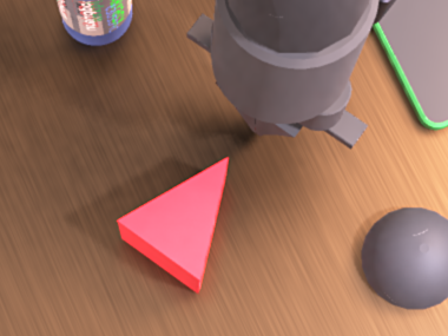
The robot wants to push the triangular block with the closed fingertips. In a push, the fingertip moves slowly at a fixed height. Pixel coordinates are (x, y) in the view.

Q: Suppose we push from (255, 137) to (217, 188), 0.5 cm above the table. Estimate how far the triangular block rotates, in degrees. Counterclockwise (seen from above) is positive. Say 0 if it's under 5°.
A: 0
